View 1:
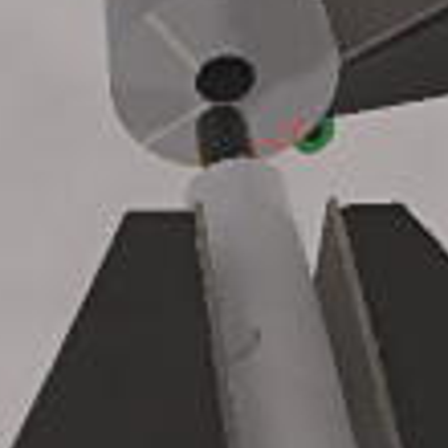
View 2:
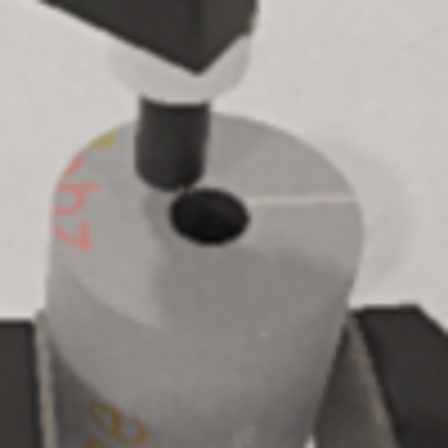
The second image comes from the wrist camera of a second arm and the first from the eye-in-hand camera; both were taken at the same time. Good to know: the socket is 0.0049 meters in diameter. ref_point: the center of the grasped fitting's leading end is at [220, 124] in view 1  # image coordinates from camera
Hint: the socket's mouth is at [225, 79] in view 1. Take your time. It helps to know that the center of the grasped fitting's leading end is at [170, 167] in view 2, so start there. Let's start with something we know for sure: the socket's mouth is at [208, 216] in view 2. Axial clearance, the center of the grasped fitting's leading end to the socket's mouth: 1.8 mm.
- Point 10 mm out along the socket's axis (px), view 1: [240, 158]
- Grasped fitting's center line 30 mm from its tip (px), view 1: [280, 418]
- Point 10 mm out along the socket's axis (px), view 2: [229, 87]
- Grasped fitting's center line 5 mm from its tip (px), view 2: [175, 104]
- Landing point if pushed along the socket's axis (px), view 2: [167, 190]
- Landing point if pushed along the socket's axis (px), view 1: [218, 110]

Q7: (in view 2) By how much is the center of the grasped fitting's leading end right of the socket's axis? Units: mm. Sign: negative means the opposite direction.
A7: -2.7

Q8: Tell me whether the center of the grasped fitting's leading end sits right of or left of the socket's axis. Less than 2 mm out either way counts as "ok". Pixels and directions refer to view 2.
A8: Left

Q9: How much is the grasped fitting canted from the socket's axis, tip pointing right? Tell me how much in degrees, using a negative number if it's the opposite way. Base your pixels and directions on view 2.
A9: 2

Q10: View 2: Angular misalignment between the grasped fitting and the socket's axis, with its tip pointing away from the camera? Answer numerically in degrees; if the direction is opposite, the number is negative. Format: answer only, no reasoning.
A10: 1

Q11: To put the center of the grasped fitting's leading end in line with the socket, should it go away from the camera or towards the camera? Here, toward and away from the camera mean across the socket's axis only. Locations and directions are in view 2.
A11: Towards
